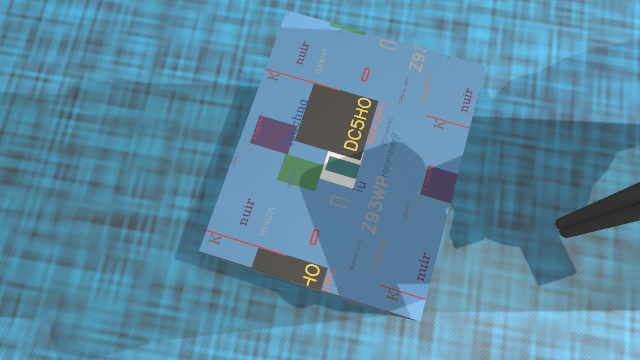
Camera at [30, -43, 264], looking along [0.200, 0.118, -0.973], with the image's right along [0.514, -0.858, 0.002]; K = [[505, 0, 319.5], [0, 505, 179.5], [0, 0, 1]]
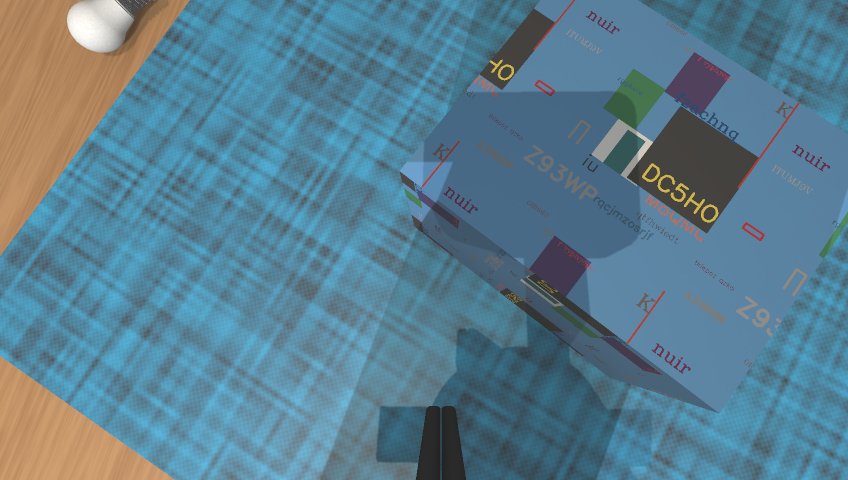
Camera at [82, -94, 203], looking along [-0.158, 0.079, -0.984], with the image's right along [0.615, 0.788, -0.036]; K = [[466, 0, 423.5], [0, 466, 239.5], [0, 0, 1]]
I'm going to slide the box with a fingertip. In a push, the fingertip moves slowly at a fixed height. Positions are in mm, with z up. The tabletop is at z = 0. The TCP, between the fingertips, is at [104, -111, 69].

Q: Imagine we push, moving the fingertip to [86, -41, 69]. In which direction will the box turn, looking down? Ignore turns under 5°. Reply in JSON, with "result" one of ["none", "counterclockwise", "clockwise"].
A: {"result": "none"}

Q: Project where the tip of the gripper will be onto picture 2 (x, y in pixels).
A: [592, 217]

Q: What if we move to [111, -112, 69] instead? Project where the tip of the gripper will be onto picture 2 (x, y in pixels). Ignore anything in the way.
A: [454, 446]

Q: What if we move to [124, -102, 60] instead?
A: [510, 453]
